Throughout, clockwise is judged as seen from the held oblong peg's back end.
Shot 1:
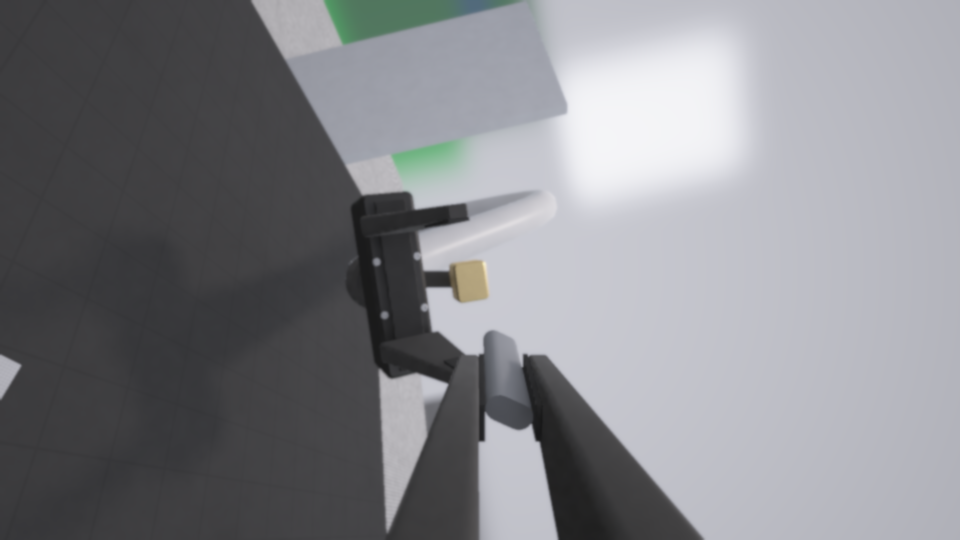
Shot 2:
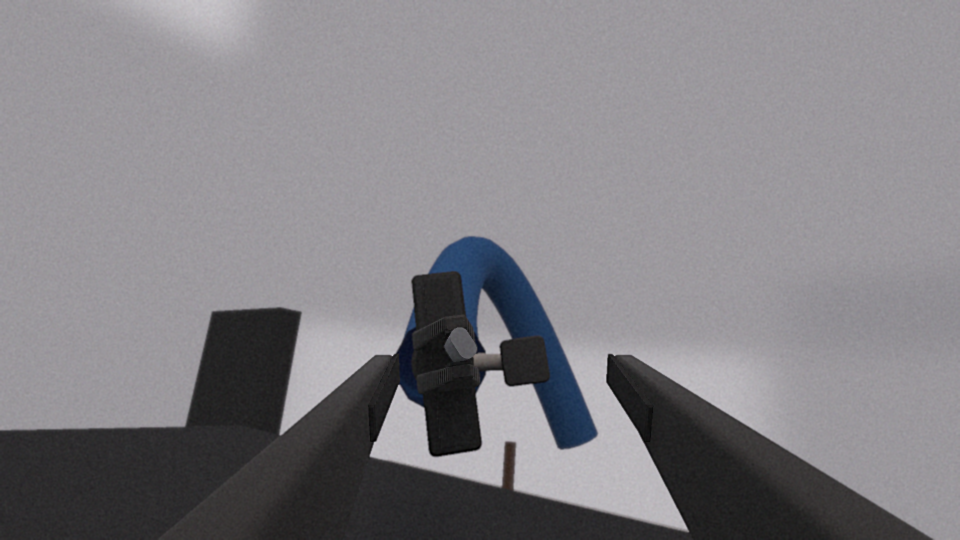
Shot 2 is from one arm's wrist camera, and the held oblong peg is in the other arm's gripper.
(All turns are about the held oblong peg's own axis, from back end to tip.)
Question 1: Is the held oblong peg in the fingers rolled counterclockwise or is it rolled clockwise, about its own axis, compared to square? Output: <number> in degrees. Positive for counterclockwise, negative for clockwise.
-26
